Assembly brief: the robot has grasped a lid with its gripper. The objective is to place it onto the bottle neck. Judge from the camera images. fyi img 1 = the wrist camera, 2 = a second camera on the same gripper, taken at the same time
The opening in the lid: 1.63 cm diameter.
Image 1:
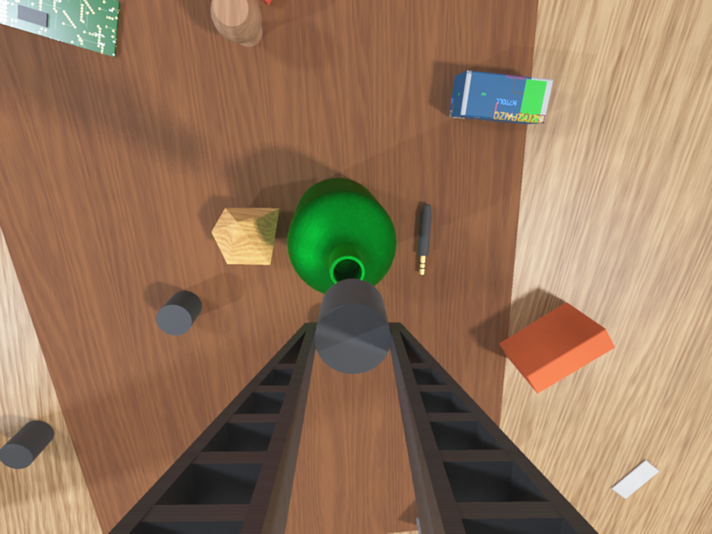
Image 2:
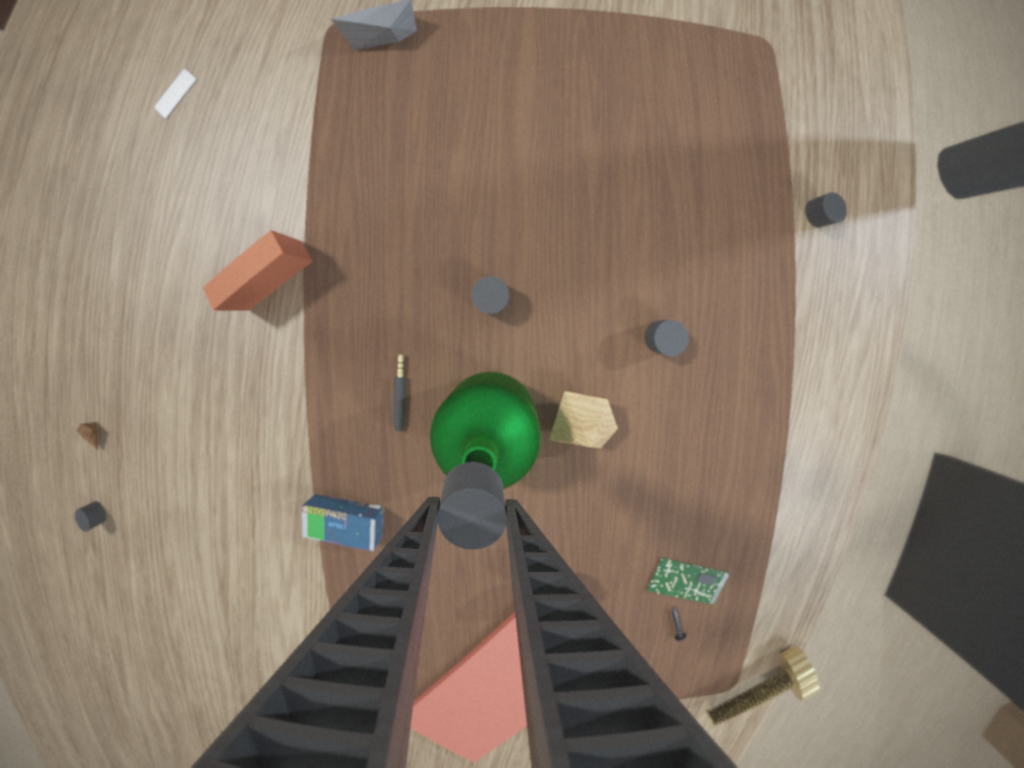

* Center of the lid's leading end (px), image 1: [352, 308]
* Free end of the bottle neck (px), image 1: [347, 272]
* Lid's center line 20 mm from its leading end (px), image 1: [352, 334]
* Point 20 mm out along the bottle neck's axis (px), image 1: [350, 290]
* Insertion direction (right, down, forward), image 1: [-0.09, -0.32, 0.94]
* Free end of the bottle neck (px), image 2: [478, 463]
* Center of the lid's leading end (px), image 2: [472, 490]
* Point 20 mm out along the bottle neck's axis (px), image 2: [475, 478]
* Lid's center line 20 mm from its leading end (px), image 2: [472, 514]
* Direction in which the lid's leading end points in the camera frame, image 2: [-0.06, -0.18, 0.98]
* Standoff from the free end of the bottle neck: 0.035 m
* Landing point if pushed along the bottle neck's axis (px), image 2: [479, 462]
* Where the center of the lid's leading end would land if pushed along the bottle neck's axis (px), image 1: [346, 274]

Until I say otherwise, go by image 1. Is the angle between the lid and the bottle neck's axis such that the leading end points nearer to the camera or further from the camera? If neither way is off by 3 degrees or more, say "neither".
Further

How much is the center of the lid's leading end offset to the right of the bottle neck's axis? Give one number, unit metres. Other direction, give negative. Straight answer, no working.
0.000

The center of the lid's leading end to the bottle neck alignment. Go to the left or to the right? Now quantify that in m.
0.000 m

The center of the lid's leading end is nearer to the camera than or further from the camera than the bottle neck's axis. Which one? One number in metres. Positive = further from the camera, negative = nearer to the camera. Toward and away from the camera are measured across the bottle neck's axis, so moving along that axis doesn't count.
0.000

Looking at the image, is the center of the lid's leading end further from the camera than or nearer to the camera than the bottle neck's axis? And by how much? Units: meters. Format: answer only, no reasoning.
0.000 m

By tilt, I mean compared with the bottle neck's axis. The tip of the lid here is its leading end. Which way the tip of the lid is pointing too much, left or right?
It points too much to the right.

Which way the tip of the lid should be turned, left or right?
It should be turned to the left.
